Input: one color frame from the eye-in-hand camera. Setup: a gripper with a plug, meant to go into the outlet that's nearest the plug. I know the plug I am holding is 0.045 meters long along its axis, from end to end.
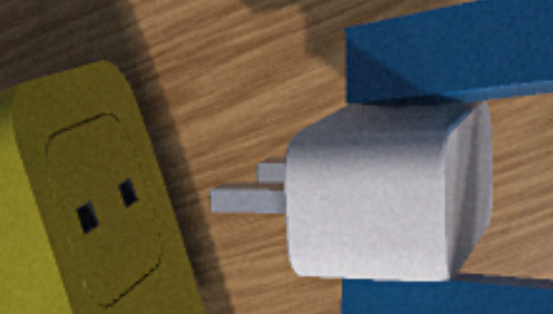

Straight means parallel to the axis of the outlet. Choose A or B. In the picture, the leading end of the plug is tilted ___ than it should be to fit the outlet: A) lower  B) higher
B
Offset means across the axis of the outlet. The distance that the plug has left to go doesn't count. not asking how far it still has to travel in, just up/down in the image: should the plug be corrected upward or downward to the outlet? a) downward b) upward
b
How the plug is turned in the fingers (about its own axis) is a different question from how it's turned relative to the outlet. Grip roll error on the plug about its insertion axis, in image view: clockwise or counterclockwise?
counterclockwise
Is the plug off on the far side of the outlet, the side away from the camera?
No
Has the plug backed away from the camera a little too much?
No
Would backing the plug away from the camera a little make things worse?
No
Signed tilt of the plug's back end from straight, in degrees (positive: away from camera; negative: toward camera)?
-7.4°
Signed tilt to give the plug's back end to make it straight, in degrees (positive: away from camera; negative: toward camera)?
+7.4°
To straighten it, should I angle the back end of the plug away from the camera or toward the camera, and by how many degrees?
Away from the camera, 7.4 degrees
